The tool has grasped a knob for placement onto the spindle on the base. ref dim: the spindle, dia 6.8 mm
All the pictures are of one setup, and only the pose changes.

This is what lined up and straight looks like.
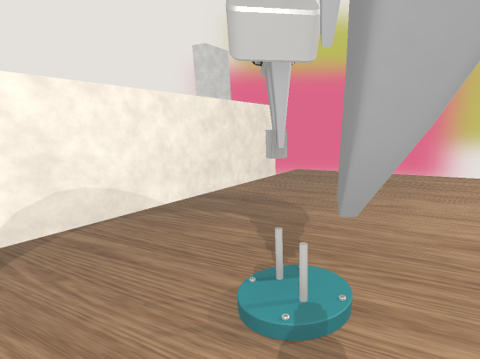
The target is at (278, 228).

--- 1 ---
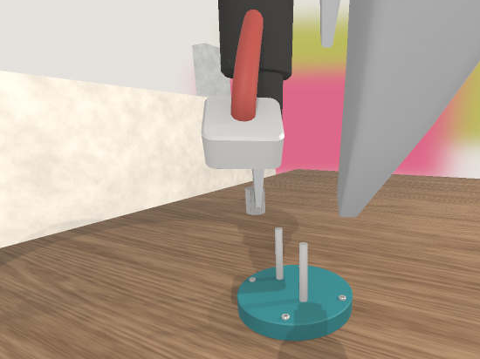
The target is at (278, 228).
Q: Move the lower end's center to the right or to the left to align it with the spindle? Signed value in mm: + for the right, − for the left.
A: +20.4
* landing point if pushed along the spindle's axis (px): (256, 224)

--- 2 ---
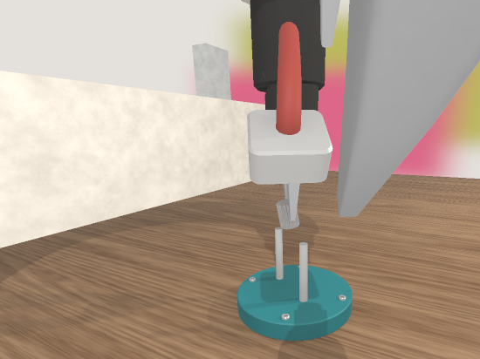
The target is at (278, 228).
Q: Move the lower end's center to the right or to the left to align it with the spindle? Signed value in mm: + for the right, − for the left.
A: -10.8
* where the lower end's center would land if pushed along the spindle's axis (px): (290, 227)

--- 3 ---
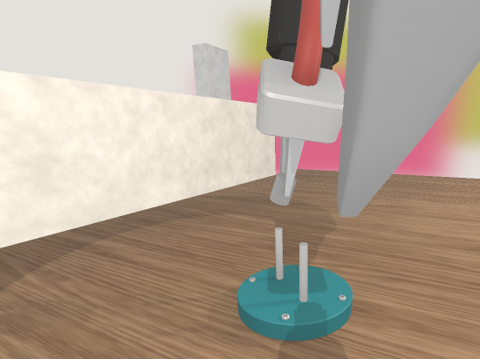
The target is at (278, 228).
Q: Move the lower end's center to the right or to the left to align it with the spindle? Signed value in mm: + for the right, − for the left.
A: -1.2
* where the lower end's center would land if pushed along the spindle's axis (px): (279, 228)

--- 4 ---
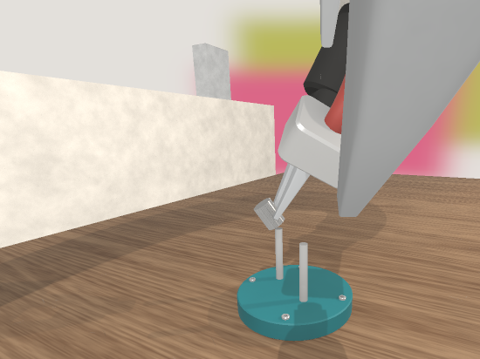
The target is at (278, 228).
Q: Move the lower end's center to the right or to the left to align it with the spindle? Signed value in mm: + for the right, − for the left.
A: +1.6
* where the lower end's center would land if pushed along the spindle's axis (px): (276, 229)

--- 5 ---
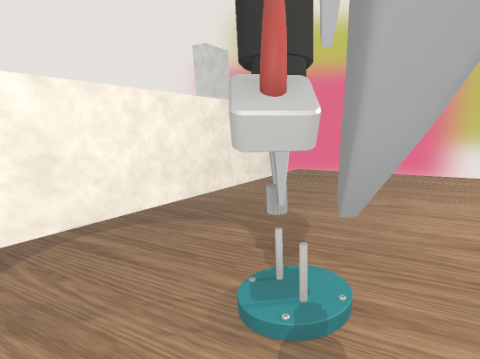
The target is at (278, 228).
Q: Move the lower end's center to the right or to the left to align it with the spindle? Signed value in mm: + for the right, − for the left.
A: +0.7
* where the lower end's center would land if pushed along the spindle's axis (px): (277, 230)

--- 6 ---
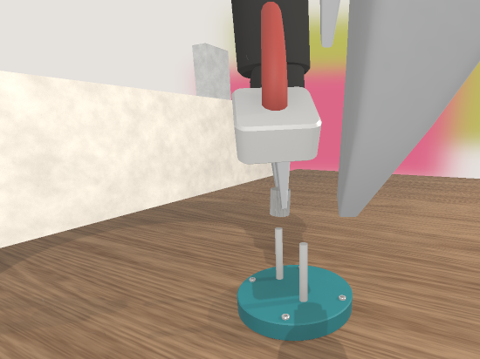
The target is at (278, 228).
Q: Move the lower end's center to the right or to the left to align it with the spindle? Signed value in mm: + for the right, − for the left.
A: -1.2
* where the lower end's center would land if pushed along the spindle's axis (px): (279, 228)
